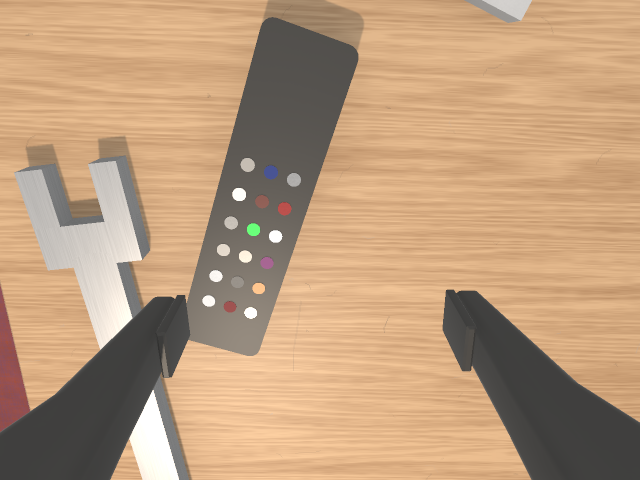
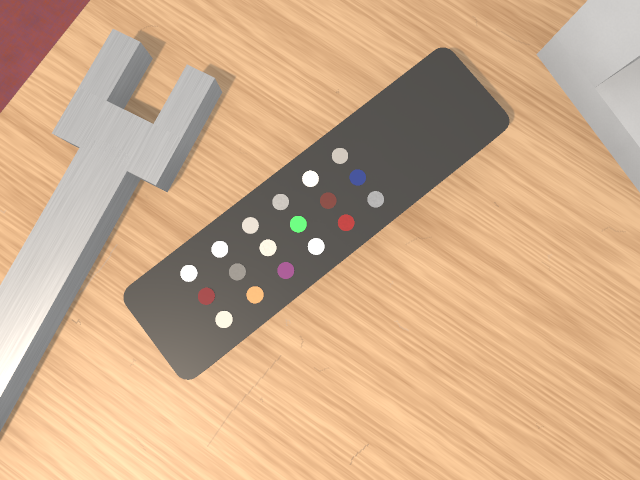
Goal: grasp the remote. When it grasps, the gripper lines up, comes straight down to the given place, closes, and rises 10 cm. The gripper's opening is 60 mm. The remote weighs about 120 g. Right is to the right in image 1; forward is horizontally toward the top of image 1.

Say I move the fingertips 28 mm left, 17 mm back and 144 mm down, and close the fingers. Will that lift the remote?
Yes
